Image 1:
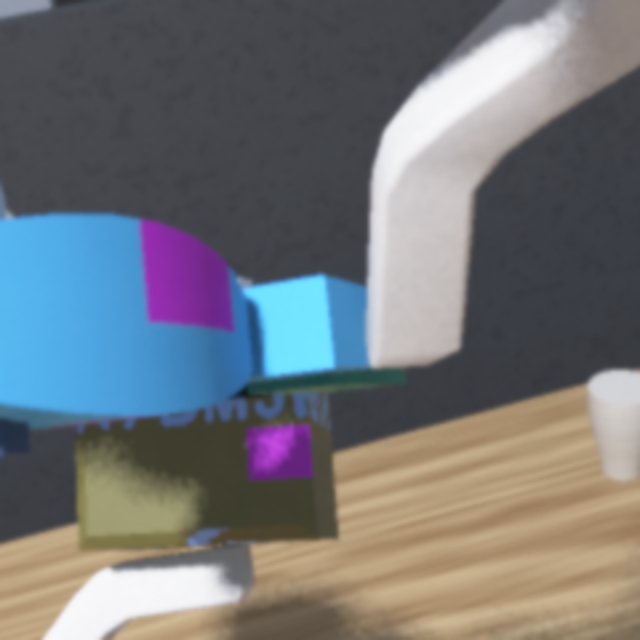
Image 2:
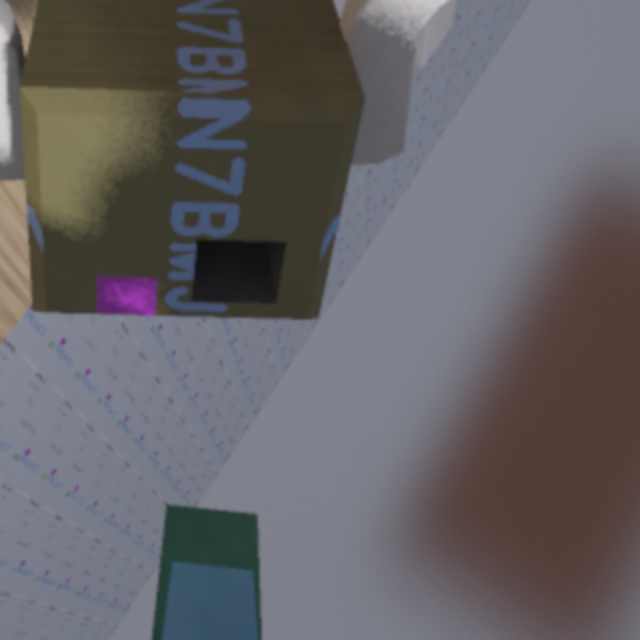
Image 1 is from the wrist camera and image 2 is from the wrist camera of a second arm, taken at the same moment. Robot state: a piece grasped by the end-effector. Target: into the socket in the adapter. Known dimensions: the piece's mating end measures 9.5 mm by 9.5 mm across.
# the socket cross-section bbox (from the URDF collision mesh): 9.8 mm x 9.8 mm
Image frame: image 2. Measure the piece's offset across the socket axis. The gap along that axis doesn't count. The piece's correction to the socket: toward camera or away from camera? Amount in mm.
Toward camera, 18.9 mm.
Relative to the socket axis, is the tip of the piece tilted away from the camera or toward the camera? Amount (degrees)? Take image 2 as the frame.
away, 21 deg
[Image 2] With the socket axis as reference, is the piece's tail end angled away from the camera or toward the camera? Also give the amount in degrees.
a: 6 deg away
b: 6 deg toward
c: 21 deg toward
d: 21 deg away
c
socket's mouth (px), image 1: x=233, y=362
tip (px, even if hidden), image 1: x=364, y=345
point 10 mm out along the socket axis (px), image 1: x=216, y=350
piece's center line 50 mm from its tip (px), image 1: x=85, y=334
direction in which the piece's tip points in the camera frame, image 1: [0.56, 0.07, 0.82]
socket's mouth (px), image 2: x=237, y=272
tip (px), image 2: x=208, y=545
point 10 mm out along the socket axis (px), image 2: x=244, y=343
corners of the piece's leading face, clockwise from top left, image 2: x=168, y=504, x=255, y=513, x=248, y=585, x=163, y=576
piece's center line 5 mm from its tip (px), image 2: x=207, y=581
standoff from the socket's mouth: 20.6 mm
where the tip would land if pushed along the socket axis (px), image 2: x=200, y=382
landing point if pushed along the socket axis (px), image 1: x=381, y=370
